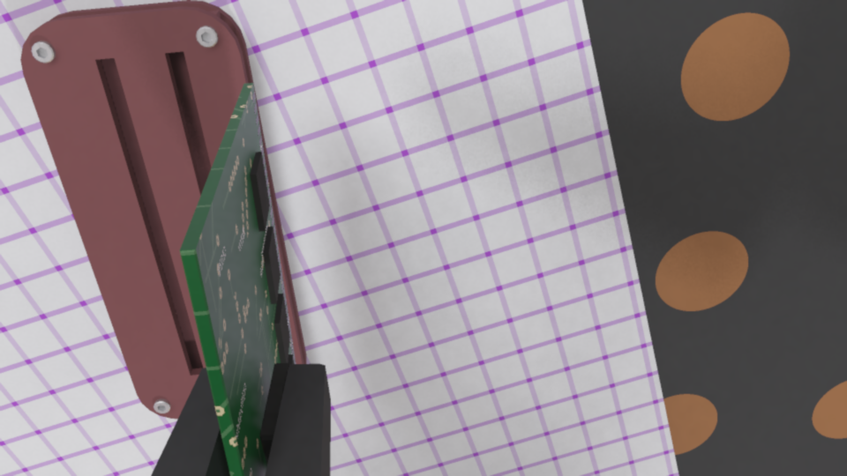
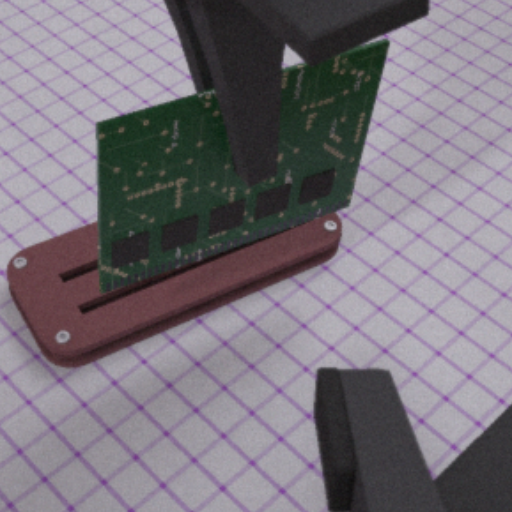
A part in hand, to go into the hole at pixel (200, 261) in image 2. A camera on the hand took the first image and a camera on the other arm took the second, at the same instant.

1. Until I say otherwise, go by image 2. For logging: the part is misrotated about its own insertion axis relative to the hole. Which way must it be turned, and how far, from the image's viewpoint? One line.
counterclockwise 2 degrees
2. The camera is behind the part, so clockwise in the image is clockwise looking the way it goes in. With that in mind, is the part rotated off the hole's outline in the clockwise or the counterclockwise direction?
It's rotated off in the clockwise direction.
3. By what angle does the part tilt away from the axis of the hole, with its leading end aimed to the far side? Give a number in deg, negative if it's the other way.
+1
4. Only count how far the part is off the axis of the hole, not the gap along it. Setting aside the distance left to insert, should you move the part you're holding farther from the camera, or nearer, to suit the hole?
Farther
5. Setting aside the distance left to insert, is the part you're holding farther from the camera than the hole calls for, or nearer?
Nearer
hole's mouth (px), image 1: (217, 229)
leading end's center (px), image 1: (278, 275)
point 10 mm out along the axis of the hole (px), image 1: (209, 252)
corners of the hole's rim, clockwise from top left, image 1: (164, 53), (183, 51), (259, 368), (244, 369)
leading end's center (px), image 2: (229, 247)
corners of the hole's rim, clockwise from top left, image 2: (77, 305), (307, 212), (313, 220), (82, 314)
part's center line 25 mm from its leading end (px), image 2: (237, 184)
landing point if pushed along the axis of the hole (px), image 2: (226, 296)
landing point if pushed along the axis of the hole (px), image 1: (287, 223)
